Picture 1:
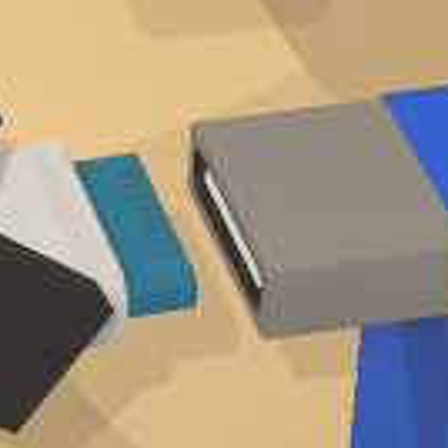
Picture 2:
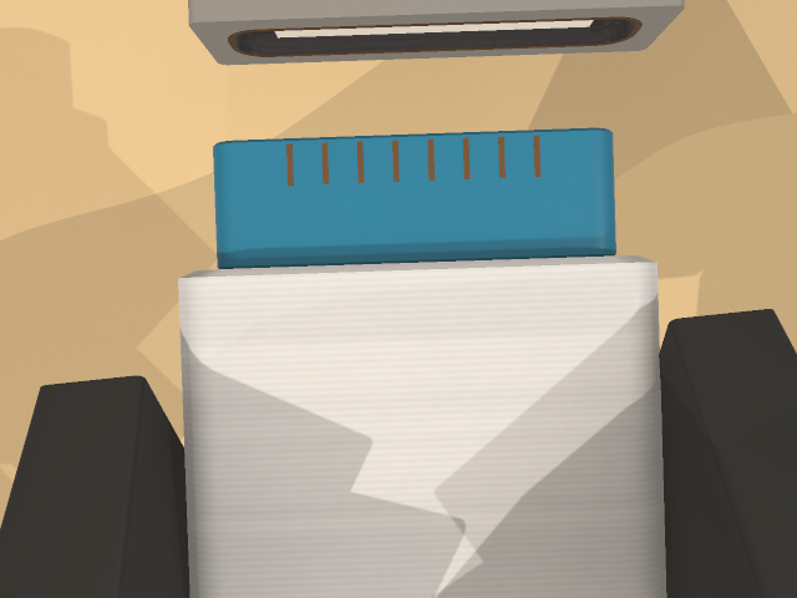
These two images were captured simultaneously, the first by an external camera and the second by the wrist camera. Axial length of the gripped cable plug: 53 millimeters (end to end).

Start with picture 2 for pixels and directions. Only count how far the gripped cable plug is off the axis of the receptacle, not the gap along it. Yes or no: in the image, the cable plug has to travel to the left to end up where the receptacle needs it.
No
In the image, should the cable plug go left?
No
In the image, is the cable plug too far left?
Yes
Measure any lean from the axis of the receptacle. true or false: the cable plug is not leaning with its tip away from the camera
true
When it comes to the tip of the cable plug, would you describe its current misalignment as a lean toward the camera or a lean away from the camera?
Toward
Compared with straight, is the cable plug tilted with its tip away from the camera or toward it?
It's tilted with its tip toward the camera.
